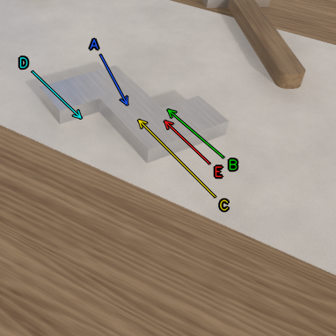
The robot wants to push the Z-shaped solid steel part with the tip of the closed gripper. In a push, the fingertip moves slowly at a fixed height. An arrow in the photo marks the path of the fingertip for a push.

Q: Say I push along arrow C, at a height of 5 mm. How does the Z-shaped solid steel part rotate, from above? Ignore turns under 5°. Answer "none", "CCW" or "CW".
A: none
